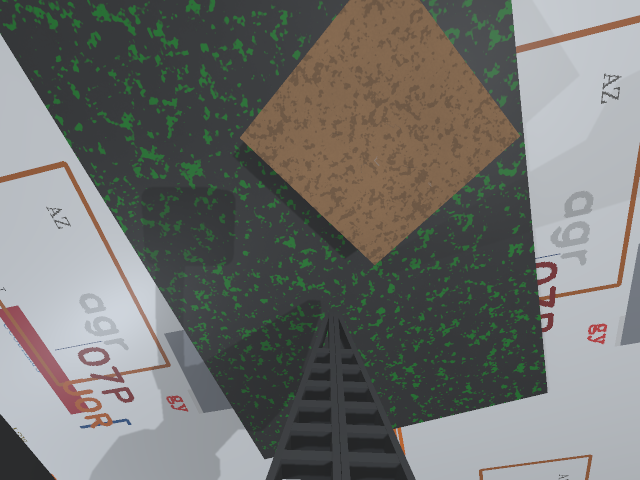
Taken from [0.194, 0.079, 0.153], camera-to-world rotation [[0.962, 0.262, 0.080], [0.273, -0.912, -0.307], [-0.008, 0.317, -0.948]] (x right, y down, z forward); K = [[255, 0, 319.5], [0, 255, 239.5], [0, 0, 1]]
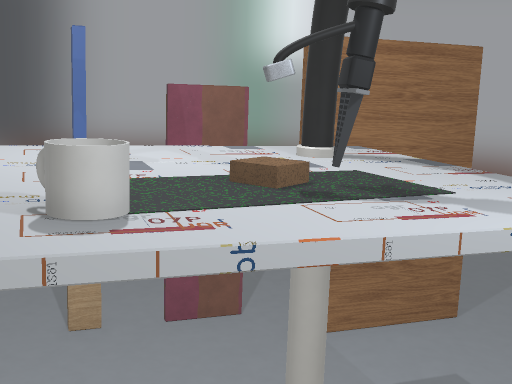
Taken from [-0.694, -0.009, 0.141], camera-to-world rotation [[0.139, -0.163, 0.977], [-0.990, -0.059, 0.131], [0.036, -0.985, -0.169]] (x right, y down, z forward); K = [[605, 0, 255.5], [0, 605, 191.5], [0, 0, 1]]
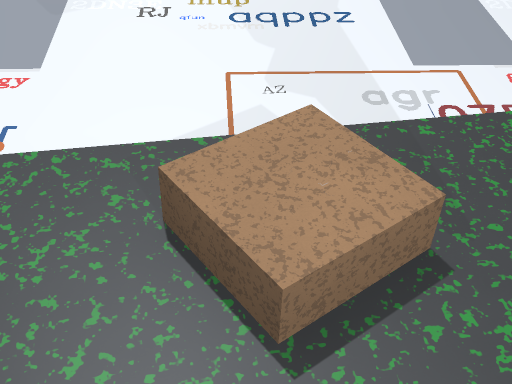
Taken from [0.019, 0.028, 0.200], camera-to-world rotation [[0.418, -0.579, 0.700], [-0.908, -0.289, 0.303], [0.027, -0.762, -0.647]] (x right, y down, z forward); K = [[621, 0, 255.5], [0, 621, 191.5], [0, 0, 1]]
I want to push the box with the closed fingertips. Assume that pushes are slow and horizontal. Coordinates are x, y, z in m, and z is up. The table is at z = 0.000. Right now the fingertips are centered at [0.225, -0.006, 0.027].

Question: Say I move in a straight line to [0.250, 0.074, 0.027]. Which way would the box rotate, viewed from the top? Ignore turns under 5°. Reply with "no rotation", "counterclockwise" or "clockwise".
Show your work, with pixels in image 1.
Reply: The push goes from [332, 318] to [429, 197].
In image 1, it goes mostly up.
The center of mass is at [372, 139]. Projected to the push's height, it's at [377, 137].
The push's line passes right of the center of mass.
Pushing up, right of the center of mass, turns it counterclockwise.
Answer: counterclockwise
